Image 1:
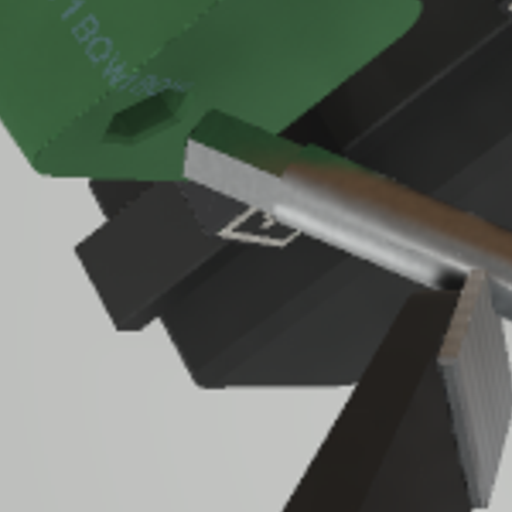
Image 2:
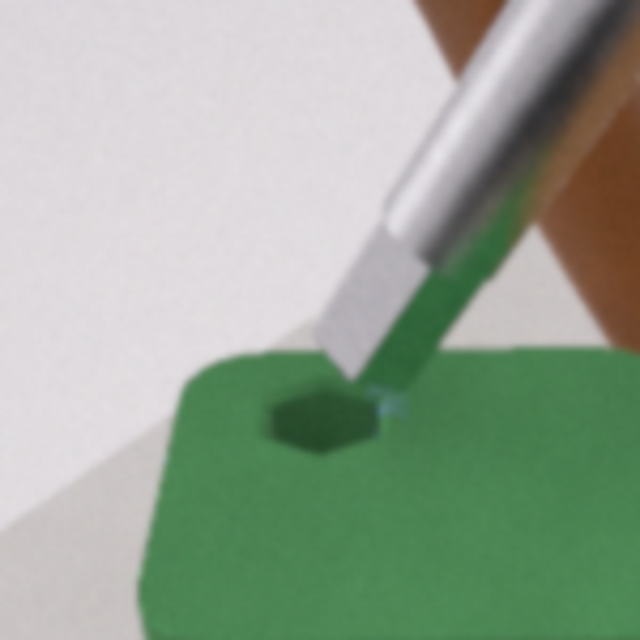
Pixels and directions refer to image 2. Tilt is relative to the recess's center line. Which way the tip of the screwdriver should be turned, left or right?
It should be turned to the right.
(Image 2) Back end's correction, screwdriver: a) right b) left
b
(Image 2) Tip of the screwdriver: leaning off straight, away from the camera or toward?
Away
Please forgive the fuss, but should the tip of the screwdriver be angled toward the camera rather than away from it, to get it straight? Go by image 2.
Yes
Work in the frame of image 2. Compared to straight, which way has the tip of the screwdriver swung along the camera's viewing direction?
Away from the camera
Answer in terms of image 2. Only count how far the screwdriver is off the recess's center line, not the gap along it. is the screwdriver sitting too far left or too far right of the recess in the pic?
too far right
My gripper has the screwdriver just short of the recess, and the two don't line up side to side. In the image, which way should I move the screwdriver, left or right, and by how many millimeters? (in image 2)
Left, 2.8 mm
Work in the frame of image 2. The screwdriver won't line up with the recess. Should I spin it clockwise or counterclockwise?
Spin it 10° counterclockwise.
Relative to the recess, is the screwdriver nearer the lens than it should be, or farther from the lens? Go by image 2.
Nearer
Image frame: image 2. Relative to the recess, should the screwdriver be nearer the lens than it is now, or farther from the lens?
Farther
